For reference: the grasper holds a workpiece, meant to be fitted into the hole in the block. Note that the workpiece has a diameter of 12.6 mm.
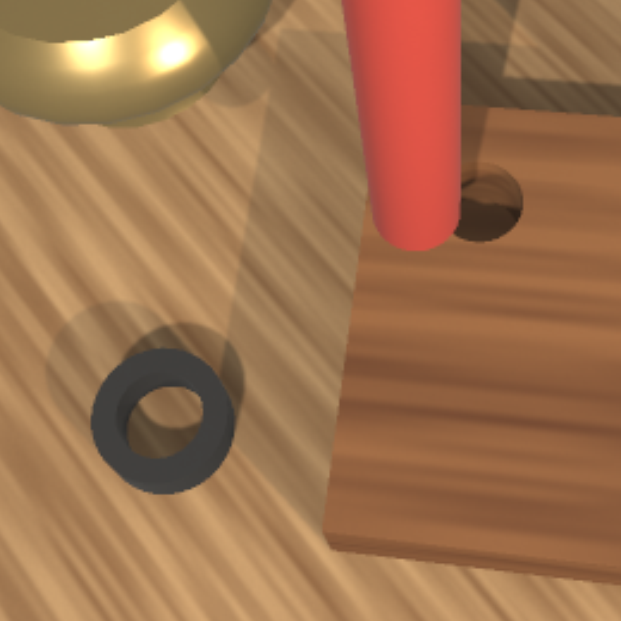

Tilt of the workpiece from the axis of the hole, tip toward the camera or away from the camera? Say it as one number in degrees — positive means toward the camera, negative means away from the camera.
0
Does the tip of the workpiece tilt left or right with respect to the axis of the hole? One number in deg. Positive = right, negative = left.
0
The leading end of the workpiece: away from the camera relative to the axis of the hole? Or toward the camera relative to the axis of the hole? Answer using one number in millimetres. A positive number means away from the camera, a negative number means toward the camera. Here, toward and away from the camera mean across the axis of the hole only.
-6.0
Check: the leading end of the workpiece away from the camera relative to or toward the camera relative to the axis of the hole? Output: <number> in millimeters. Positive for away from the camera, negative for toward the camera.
-6.0
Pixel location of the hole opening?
(478, 201)
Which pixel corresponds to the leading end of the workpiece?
(416, 210)
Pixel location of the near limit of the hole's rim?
(479, 242)
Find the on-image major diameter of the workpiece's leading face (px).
88
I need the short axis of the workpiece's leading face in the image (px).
80
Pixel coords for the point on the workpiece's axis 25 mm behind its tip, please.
(410, 129)
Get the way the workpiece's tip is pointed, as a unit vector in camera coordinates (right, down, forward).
[0.08, 0.44, 0.89]
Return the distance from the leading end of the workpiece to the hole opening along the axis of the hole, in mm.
10.3
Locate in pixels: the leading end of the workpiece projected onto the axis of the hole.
(479, 171)
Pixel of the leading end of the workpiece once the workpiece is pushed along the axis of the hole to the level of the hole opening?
(418, 238)
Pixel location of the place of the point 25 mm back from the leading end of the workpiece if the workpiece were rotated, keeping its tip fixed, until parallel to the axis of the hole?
(410, 129)
